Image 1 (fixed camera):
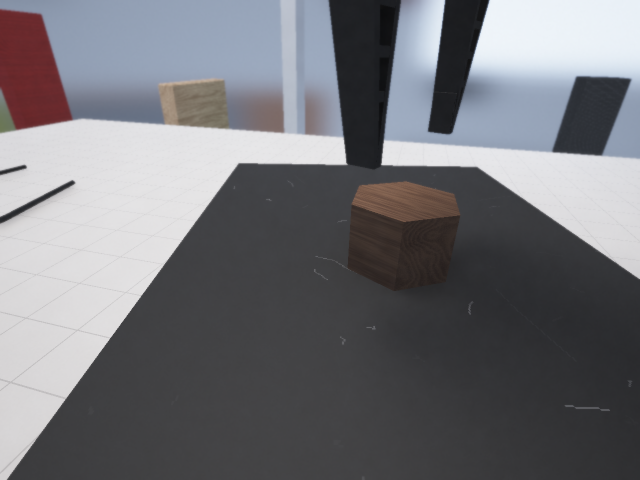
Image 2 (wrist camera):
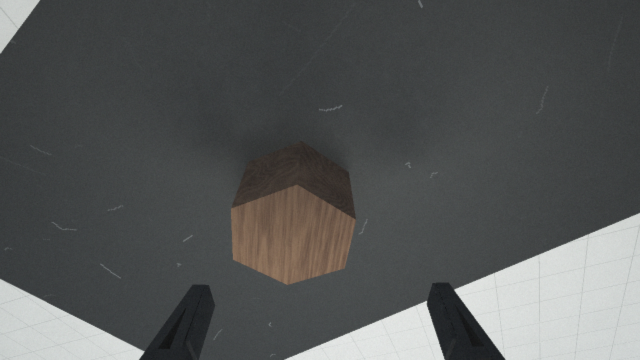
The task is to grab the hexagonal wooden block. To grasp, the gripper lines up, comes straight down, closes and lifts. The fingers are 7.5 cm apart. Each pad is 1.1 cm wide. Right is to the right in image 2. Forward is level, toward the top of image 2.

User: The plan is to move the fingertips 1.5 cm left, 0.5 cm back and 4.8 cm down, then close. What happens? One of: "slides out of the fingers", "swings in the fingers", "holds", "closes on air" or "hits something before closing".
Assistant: holds

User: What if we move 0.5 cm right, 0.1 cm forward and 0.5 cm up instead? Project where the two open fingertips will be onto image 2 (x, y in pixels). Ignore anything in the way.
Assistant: [223, 304] and [449, 303]

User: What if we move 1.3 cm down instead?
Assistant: [221, 266] and [419, 265]

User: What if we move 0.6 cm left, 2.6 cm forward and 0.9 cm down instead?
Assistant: [187, 220] and [418, 218]
